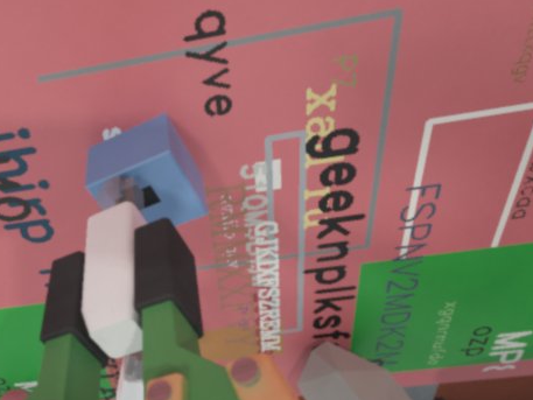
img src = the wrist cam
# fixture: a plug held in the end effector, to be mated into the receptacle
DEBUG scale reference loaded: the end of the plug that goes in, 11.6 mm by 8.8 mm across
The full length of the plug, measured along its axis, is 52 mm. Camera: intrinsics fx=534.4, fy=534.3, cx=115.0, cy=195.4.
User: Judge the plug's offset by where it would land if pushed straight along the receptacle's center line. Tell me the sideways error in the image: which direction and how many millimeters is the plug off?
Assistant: Left, 5.1 mm
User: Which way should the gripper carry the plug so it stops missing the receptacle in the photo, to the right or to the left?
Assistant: It should carry it to the right.
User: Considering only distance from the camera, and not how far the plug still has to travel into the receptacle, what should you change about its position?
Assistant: Move it farther from the camera
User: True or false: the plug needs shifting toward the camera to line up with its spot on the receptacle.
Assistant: False
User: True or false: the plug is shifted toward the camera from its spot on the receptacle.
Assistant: True
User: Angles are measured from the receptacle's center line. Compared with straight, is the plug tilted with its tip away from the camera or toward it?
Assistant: It's tilted with its tip away from the camera.
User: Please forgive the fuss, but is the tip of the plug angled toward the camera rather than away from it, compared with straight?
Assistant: No
